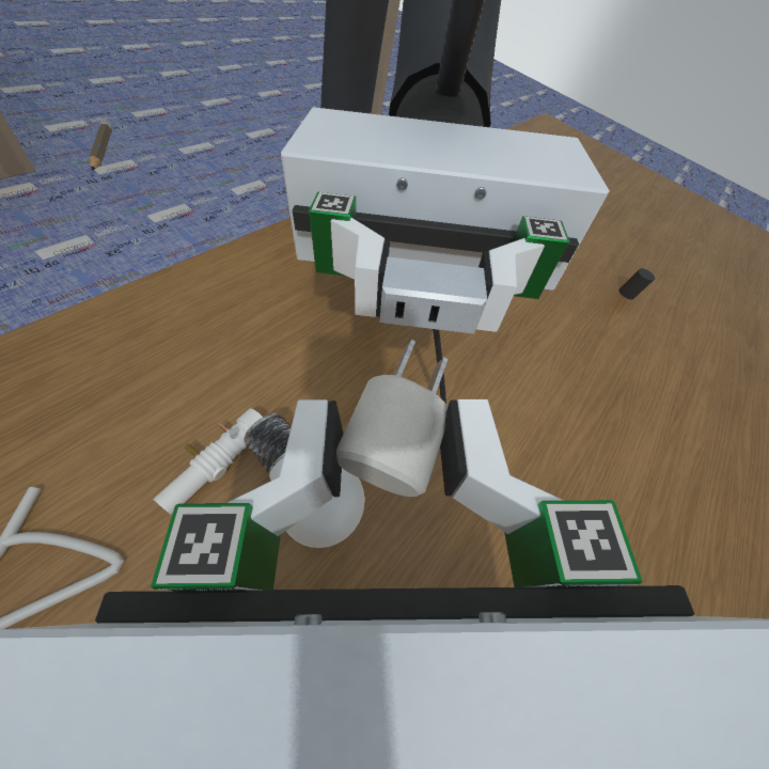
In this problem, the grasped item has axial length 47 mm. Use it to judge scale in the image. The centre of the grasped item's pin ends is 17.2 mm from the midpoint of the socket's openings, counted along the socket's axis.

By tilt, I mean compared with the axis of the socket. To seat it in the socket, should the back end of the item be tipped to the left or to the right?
right
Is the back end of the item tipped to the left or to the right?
left
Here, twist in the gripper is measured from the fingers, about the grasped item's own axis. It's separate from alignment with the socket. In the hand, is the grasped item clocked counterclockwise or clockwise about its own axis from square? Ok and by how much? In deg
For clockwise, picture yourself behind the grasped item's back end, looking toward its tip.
clockwise, 19°
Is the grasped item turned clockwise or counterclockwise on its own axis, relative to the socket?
clockwise
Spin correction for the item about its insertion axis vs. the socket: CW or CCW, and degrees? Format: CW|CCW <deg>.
CCW 17
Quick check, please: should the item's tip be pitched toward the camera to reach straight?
No
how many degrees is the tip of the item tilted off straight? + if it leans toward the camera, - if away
+7°
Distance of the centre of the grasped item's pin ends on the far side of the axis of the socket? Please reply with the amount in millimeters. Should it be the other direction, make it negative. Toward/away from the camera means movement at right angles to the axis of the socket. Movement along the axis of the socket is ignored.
3.0
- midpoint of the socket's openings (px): (416, 312)
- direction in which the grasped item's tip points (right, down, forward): [0.36, -0.82, 0.45]
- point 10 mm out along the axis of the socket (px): (415, 331)
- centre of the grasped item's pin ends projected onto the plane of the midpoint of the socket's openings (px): (427, 318)
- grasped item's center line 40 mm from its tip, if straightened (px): (421, 458)
